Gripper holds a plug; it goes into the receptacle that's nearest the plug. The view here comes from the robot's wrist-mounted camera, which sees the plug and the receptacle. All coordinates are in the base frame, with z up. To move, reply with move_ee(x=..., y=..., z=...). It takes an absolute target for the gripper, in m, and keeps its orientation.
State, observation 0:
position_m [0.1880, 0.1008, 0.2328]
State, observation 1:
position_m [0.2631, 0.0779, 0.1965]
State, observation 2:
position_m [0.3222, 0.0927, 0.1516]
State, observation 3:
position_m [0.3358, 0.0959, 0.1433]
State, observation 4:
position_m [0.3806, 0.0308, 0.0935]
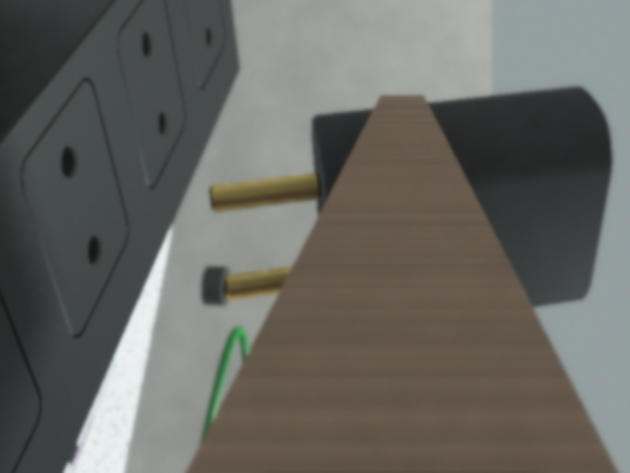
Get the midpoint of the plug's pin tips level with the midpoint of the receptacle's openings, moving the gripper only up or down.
move_ee(x=0.3806, y=0.0308, z=0.0686)
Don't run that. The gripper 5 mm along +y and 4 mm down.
move_ee(x=0.3806, y=0.0358, z=0.0895)
